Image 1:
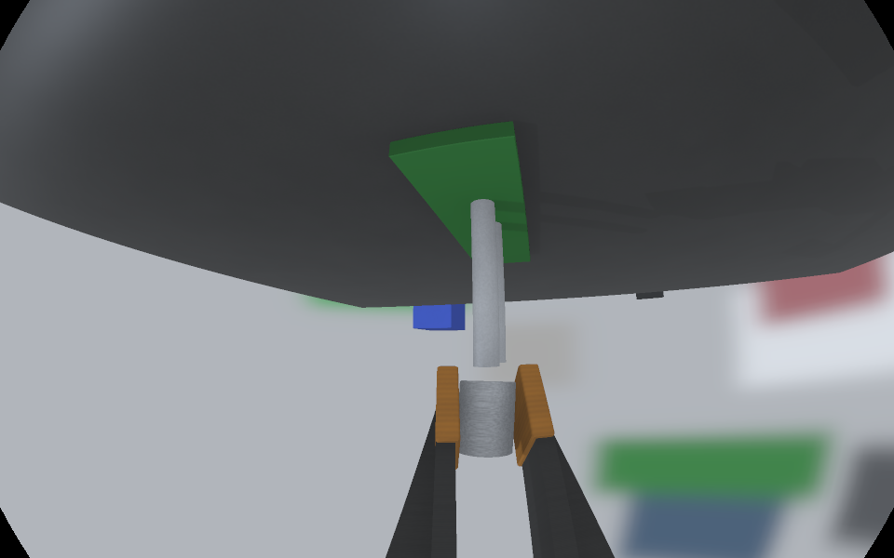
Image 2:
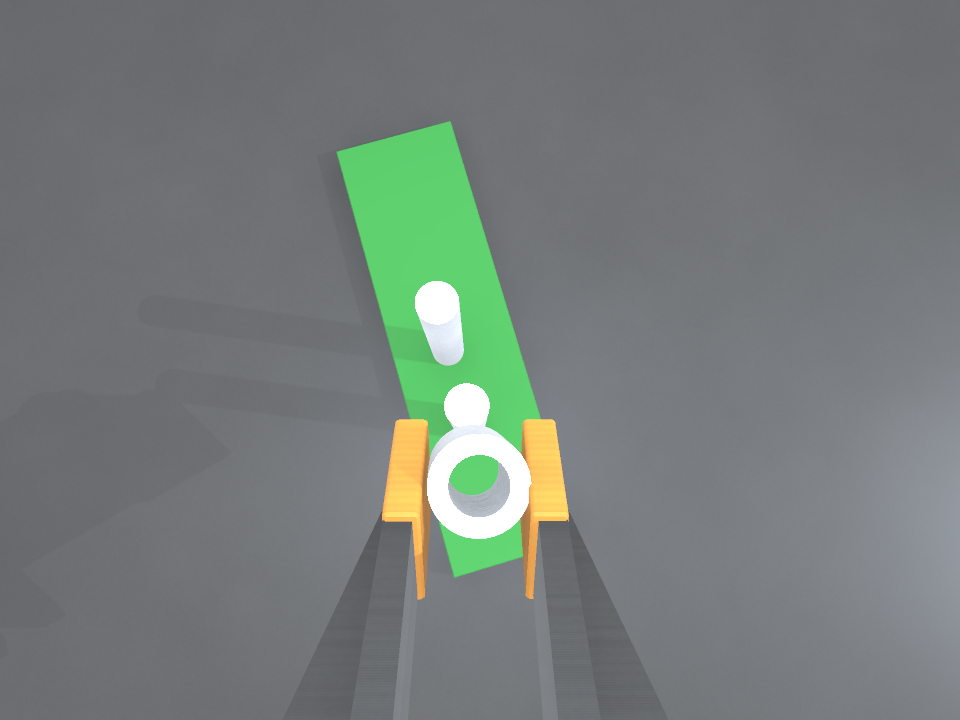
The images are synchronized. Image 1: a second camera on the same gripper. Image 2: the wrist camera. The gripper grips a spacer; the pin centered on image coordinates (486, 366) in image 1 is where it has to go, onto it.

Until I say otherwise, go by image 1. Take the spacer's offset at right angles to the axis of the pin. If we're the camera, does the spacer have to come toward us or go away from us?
away from us
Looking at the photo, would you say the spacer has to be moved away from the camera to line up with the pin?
Yes
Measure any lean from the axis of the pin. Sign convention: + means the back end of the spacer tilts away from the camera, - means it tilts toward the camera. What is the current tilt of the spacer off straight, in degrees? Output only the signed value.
-8
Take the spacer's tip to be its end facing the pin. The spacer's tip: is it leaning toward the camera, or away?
away
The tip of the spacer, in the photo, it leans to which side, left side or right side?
right
